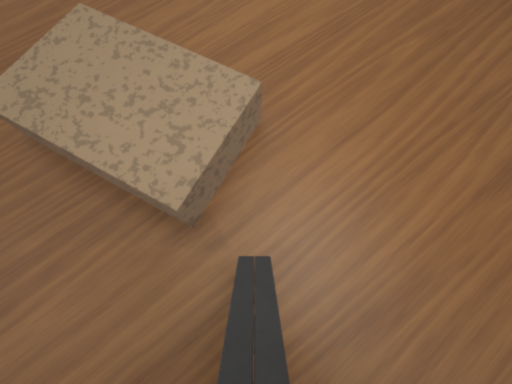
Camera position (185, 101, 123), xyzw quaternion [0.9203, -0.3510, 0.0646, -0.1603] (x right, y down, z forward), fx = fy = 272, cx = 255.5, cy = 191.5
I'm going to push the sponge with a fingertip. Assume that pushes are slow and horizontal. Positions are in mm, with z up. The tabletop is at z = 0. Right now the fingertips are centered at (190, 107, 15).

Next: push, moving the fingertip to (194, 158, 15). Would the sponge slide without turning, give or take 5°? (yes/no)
yes
